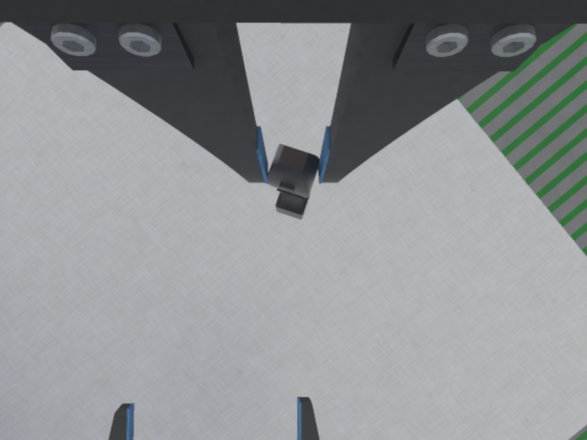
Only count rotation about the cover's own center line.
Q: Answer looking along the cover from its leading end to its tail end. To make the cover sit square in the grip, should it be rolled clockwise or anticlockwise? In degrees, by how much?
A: Clockwise, 19 deg

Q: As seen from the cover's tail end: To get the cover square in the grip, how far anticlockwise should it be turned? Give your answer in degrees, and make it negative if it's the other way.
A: 19

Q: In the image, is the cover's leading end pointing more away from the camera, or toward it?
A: Away
